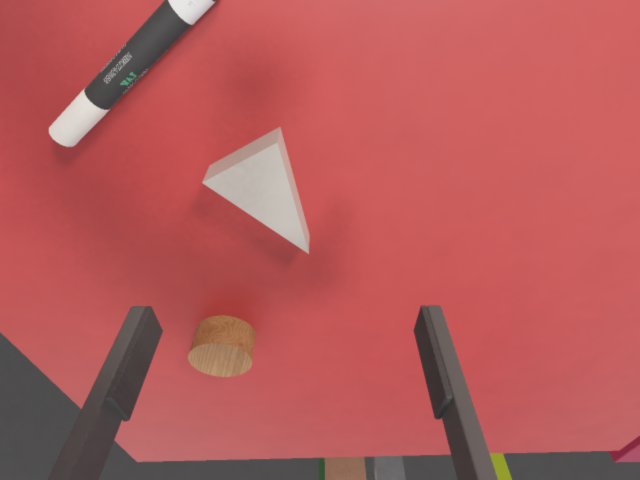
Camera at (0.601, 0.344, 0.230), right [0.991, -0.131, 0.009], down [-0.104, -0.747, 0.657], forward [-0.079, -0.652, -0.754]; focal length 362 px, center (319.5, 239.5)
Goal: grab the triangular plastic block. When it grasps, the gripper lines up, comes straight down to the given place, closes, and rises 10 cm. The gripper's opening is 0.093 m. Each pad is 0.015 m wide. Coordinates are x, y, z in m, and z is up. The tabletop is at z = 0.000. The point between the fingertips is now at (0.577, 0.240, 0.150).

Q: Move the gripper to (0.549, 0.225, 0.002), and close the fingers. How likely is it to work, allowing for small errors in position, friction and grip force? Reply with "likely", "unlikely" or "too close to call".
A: likely

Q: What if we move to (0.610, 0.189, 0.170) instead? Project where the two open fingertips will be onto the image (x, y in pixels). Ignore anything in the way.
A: (274, 427) and (505, 426)

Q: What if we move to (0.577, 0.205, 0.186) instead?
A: (166, 462) and (433, 460)

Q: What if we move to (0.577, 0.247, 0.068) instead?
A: (204, 178) and (383, 179)

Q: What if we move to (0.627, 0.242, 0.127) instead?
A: (299, 254) and (535, 254)
